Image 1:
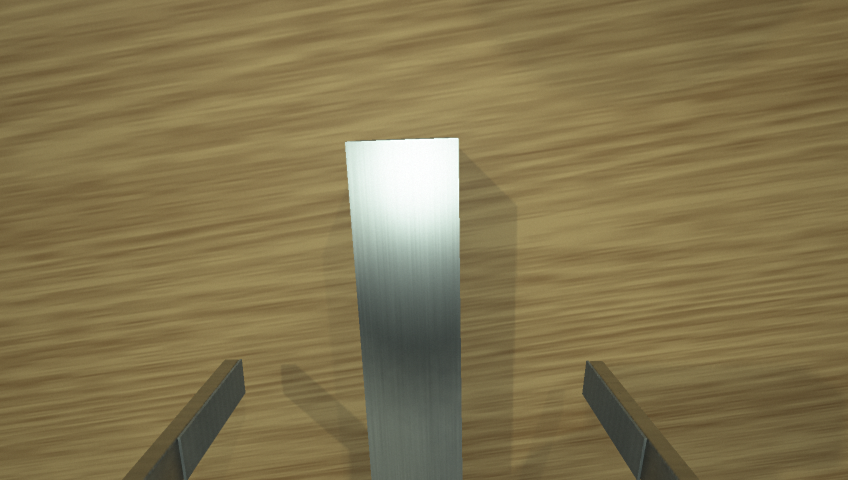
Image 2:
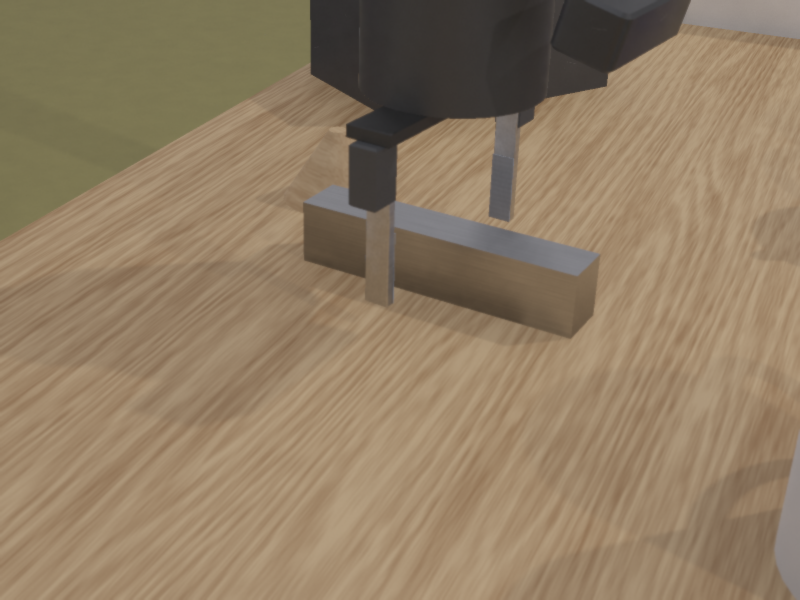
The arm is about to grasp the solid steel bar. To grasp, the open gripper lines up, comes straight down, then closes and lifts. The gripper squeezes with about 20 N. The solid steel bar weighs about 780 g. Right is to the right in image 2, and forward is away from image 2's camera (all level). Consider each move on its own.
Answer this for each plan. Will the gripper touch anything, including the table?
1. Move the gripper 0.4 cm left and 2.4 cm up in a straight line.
No.
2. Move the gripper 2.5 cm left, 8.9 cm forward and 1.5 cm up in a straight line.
Yes.
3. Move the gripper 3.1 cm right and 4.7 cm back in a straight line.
No.
